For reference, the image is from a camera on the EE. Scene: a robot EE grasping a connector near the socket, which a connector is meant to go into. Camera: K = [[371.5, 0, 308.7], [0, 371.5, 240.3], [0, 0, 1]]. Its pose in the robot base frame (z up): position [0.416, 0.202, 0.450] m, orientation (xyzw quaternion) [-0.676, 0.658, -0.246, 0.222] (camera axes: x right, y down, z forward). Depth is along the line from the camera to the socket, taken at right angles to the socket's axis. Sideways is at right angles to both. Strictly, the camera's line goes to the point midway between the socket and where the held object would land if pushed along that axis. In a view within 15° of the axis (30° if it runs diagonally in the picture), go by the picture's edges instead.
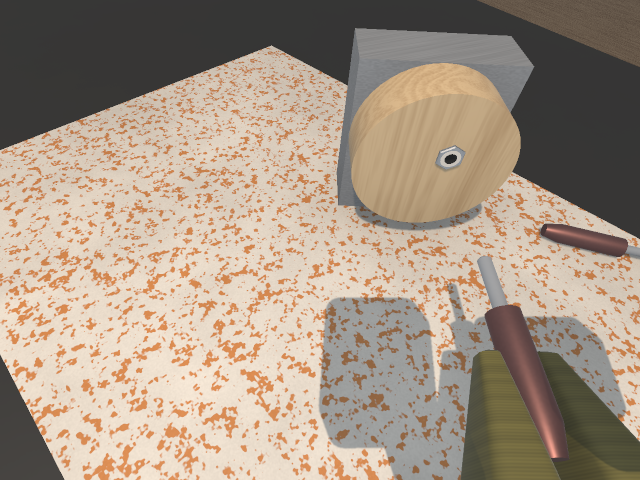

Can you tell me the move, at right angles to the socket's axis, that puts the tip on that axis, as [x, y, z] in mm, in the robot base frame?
[0.0, 0.0, 0.8]

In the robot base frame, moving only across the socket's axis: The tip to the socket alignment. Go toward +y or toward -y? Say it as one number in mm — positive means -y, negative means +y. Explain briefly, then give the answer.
Move to the right ≈ 0.5 mm, along [0.00, -0.85, 0.53]
Move away from the viewer ≈ -0.7 mm, along [0.00, -0.53, -0.85]
y: 0.5 × -0.85 + -0.7 × -0.53 = -0.1 mm
=> 0.1

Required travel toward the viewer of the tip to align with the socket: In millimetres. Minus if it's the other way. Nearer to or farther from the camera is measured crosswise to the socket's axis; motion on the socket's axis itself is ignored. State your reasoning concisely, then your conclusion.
Tip at (483, 258), socket at (450, 159)
Gap along the axis ≈ 44.9 mm
Pushed straight in, it lands at (449, 160)
Its miss has a component of 1.3 px away from the viewer
Scale that way ≈ 1.98 px/mm
Offset = 1.3 / 1.98 = 0.7 mm
=> 0.7
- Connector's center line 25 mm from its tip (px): (511, 338)
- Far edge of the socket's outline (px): (452, 163)
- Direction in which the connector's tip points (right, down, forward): [0.01, -0.78, 0.63]
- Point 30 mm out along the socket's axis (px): (471, 219)
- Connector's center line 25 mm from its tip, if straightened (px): (511, 338)
